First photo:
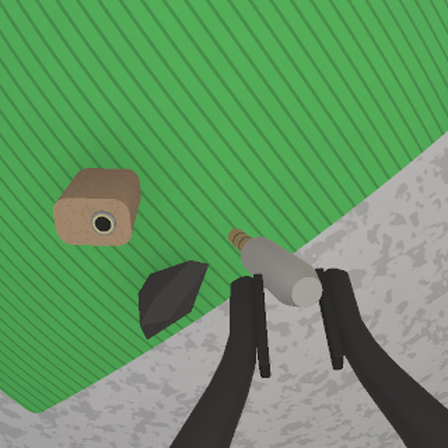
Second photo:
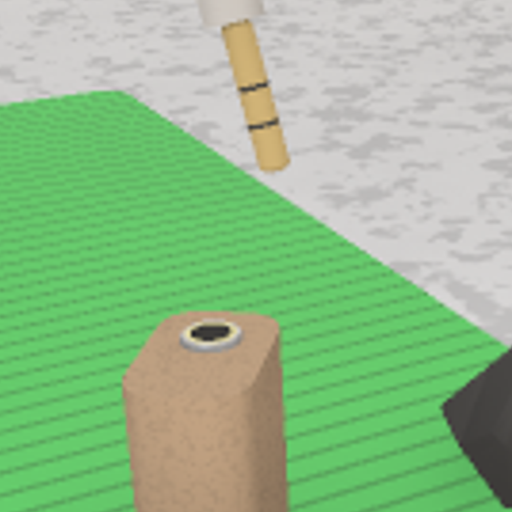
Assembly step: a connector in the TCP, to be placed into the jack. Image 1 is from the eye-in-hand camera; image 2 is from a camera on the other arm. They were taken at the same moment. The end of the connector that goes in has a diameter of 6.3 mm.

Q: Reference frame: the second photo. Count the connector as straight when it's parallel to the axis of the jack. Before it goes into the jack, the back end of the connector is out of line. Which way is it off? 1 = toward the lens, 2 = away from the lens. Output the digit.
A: 2
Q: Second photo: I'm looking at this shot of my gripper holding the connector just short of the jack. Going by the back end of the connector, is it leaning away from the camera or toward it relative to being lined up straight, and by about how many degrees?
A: Away from the camera, 12°
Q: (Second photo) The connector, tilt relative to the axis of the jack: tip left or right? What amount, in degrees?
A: Right, 12°
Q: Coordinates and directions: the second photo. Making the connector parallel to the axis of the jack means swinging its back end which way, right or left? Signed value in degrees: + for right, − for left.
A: 12
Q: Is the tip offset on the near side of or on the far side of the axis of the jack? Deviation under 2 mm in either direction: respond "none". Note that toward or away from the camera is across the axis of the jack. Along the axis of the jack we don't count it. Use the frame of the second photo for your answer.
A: Far side
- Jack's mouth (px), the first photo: (103, 224)
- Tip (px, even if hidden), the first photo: (235, 235)
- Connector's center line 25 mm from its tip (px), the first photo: (254, 251)
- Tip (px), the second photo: (276, 170)
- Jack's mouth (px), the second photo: (211, 332)
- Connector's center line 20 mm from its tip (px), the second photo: (249, 71)
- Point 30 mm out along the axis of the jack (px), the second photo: (198, 164)
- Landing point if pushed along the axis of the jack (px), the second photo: (278, 222)
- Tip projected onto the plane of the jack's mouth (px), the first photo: (232, 223)
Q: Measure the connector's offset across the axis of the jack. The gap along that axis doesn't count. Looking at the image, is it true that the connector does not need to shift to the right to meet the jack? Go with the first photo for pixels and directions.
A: Yes
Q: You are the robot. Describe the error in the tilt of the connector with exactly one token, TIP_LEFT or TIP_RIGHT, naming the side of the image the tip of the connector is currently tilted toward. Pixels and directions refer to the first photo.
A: TIP_LEFT
